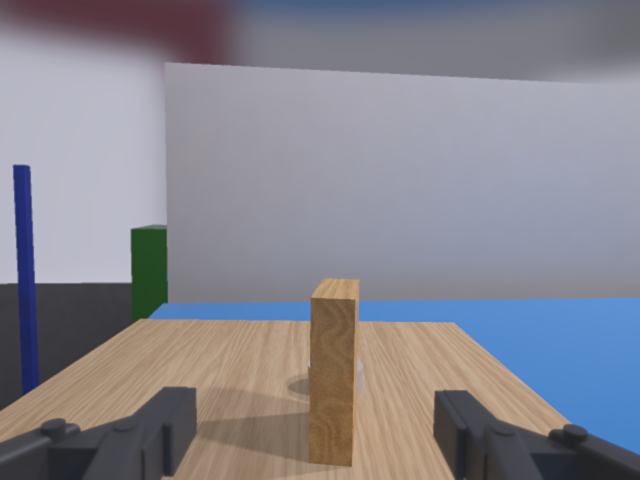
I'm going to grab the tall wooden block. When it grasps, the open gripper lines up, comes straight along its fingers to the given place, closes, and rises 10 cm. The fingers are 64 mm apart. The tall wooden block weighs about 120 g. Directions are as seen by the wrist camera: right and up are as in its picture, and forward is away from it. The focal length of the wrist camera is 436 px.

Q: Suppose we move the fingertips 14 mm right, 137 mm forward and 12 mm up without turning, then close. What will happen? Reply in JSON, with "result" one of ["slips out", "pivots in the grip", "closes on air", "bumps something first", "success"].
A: {"result": "closes on air"}

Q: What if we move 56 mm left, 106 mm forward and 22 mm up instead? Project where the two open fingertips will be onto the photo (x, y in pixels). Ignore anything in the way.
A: [145, 286] and [270, 288]
